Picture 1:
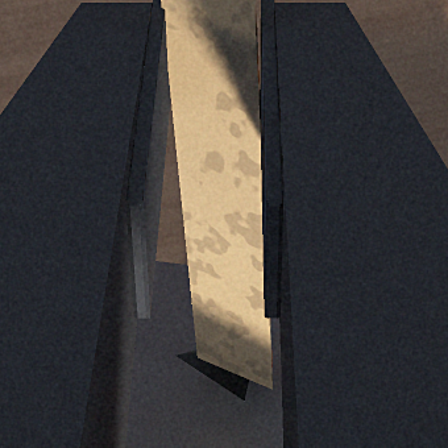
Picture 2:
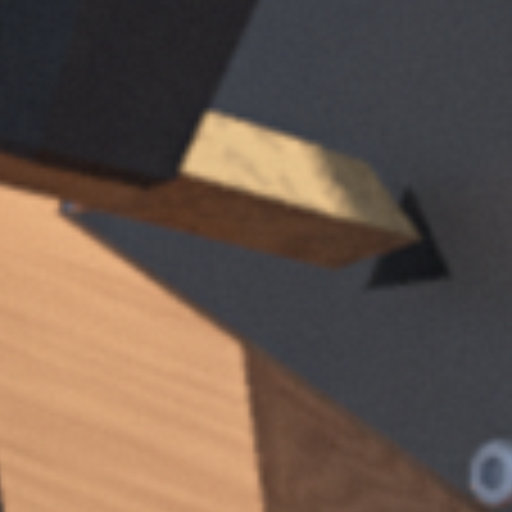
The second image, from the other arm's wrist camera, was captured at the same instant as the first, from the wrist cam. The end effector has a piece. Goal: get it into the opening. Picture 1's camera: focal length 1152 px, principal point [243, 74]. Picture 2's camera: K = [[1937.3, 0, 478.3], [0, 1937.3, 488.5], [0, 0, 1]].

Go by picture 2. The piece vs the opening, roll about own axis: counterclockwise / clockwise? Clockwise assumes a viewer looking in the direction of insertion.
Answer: Counterclockwise
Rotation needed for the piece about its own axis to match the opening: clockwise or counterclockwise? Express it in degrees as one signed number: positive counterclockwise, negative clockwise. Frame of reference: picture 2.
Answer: -10
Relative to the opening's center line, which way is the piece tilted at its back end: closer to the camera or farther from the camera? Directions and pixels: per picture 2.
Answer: Closer
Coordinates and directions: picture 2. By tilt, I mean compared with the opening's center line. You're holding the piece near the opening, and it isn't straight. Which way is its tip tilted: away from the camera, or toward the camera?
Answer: away
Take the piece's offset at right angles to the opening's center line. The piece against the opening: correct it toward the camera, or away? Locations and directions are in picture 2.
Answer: toward the camera
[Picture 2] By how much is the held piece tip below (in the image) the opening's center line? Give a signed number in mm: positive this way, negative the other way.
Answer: -2
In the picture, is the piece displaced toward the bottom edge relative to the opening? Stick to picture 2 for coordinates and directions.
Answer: No
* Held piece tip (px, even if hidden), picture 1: [247, 359]
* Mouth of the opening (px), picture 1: [226, 362]
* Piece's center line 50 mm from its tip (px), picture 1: [226, 34]
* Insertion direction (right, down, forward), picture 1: [0.00, 0.84, 0.55]
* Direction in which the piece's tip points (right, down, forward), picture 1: [0.05, 0.82, 0.58]
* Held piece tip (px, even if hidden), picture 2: [377, 225]
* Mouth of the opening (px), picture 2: [407, 250]
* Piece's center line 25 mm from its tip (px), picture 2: [196, 173]
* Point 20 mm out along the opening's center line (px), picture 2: [260, 216]
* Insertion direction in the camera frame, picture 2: [0.65, 0.06, 0.76]
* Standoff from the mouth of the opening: 2 mm
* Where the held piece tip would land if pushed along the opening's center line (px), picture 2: [392, 228]
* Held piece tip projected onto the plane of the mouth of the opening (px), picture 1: [247, 371]
